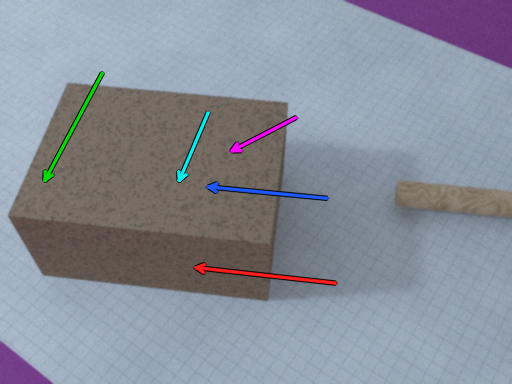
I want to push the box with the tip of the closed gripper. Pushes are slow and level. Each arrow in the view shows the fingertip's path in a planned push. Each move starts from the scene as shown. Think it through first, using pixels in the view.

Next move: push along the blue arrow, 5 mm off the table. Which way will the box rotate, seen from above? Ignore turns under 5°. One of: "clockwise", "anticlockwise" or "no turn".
Center of mass: [165, 189]
Path: [326, 198] to [208, 186]
Looking along the push, its line passes 27 mm right of the center of mass.
Pushing on the right turns it counterclockwise.
Answer: anticlockwise

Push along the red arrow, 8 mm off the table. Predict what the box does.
Center of mass: [165, 189]
Path: [335, 283] to [196, 267]
Looking along the push, its line passes 39 mm left of the center of mass.
Pushing on the left turns it clockwise.
Answer: It slides, and turns clockwise by about 15° (seen from above).

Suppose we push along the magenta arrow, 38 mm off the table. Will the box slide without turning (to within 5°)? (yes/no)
Center of mass: [165, 189]
Path: [295, 117] to [232, 150]
The line of the push goes through the center of mass.
The fingertip meets that side 48° from head-on, so it slides along it, and the force ends up left of the center of mass.
That turns it clockwise.
Answer: no
